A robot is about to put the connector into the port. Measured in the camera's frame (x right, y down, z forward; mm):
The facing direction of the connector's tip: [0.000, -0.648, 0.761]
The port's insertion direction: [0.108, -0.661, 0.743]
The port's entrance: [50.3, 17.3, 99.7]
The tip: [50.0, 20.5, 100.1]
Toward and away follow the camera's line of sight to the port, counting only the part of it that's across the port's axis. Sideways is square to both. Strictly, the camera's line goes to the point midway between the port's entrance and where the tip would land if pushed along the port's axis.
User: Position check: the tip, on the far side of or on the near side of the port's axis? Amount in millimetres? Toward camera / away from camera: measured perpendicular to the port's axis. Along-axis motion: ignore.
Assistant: 2 mm to the far side
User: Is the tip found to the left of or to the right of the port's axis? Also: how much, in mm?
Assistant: 1 mm left
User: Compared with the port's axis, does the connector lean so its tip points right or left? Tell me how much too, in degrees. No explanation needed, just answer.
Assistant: 6 deg left
